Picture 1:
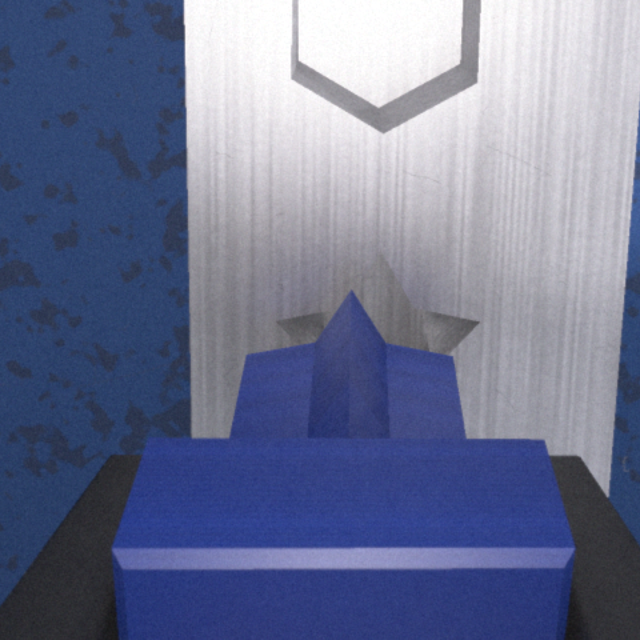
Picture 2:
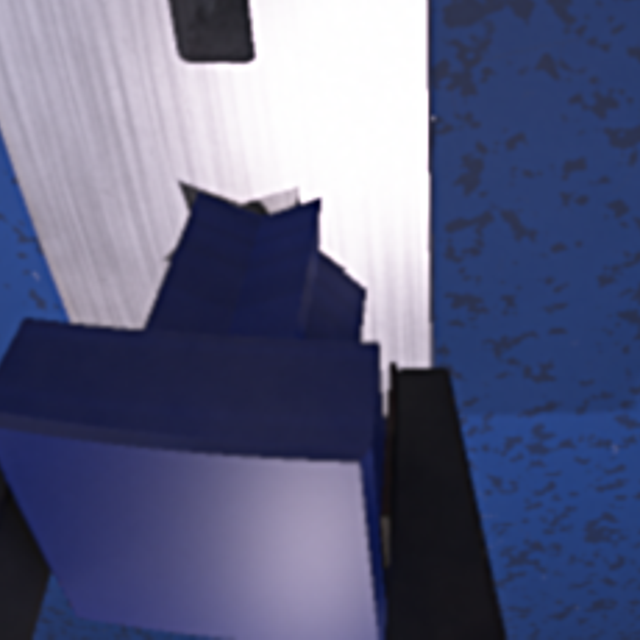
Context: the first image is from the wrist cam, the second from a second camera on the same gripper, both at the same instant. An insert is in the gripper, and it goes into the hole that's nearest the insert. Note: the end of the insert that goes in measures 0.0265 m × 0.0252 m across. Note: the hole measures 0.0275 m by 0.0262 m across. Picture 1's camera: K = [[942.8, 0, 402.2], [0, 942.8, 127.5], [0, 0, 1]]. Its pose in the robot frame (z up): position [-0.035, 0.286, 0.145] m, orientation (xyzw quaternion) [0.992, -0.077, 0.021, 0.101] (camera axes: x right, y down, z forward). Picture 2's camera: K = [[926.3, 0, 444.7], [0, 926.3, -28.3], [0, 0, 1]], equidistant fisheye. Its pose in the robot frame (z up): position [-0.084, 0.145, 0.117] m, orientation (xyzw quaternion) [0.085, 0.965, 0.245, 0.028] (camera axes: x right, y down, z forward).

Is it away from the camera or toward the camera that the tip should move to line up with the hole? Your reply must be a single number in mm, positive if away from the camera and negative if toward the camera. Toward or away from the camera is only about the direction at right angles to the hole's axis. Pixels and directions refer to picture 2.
3.0

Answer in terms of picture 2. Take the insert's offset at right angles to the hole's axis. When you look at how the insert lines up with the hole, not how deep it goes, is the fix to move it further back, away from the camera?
Yes

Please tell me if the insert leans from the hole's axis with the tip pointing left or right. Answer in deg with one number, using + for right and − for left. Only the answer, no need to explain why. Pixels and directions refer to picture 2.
1.6

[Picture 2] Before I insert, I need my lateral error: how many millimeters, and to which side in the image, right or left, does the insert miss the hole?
3.1 mm, right

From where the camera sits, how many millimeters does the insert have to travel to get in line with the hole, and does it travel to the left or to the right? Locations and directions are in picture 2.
3.1 mm, to the left

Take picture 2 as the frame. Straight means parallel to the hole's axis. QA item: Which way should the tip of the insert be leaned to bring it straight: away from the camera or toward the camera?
The tip should be leaned 8.1° toward the camera.

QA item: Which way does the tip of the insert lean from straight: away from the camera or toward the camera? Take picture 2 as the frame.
The tip leans 8.1° away from the camera.
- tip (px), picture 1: [349, 384]
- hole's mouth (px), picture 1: [377, 352]
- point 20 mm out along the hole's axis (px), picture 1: [383, 427]
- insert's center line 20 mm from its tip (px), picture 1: [347, 491]
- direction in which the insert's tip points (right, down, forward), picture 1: [-0.04, -0.33, 0.94]
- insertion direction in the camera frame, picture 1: [-0.06, -0.20, 0.98]
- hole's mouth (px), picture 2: [249, 244]
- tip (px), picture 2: [268, 261]
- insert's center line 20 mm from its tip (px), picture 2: [241, 364]
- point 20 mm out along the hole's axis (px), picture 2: [222, 354]
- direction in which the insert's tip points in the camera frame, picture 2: [0.00, -0.35, 0.94]
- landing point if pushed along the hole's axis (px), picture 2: [273, 235]
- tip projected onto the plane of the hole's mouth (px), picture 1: [349, 366]

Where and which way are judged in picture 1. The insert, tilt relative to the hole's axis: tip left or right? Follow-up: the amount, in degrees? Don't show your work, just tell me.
1.2° right

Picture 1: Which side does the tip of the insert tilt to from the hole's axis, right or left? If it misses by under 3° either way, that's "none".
none
